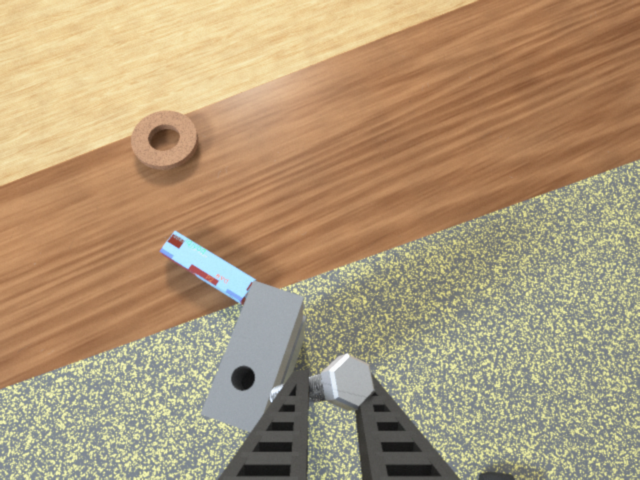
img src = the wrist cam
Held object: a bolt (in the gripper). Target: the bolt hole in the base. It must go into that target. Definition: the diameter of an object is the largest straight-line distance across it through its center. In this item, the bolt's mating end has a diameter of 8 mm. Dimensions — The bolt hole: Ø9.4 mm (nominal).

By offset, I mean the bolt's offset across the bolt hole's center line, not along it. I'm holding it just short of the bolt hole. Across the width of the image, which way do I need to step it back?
To the left.
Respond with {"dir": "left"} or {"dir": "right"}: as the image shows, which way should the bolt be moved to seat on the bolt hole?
{"dir": "left"}
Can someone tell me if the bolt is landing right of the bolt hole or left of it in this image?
It's landing right of it.
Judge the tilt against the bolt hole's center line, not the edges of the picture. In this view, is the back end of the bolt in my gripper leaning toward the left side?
No
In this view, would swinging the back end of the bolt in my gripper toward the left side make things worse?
No
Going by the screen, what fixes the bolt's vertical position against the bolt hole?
Bring it higher
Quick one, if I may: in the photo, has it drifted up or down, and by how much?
Down, 7 mm
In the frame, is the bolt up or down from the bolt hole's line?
It's down from the line in the frame.
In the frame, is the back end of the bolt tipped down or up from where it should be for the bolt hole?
up
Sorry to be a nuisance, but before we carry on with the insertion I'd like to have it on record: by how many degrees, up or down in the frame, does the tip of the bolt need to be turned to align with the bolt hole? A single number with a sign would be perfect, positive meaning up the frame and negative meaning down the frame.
+4°
